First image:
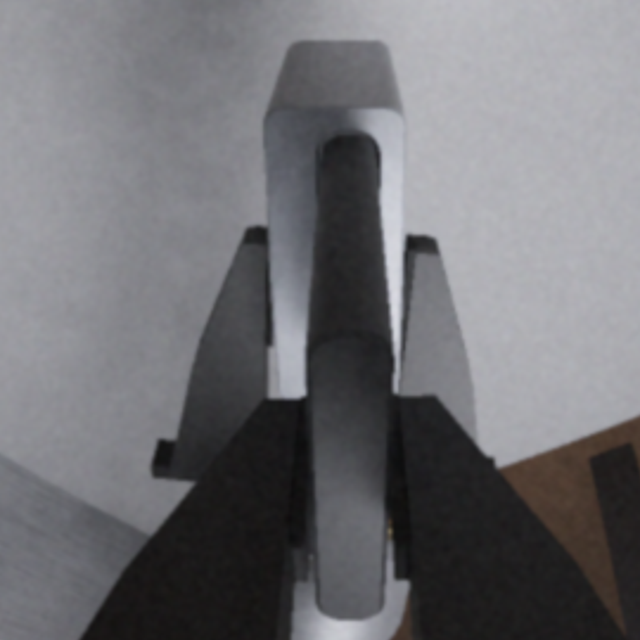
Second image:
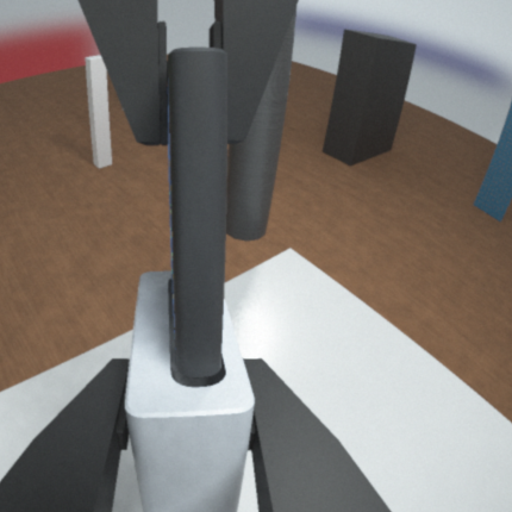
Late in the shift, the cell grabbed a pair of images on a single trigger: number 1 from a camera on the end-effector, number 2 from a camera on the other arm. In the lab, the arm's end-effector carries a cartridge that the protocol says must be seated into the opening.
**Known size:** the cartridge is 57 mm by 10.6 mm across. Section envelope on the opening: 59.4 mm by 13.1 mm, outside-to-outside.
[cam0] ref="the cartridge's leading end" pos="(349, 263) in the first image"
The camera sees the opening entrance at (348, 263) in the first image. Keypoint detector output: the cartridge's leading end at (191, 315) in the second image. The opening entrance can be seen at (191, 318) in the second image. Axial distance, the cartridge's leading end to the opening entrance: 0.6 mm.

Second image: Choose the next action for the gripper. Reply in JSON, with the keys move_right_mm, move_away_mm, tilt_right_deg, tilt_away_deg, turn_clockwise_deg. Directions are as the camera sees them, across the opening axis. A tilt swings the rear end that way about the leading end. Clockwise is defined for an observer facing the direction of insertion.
{"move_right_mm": -0.1, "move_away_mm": -0.6, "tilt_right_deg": 0, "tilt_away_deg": 0, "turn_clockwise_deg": 0}
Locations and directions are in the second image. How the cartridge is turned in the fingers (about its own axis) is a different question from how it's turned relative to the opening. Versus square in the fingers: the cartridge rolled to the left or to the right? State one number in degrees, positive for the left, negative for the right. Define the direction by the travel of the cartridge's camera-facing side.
1
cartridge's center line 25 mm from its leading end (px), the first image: (349, 329)
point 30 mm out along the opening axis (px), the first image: (348, 346)
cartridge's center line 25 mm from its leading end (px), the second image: (191, 233)
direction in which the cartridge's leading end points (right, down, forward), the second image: [0.02, 0.93, 0.36]
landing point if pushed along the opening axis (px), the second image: (191, 317)
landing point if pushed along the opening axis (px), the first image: (349, 261)
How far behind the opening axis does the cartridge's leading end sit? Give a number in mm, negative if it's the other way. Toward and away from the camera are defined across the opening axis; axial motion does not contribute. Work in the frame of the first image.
-0.6
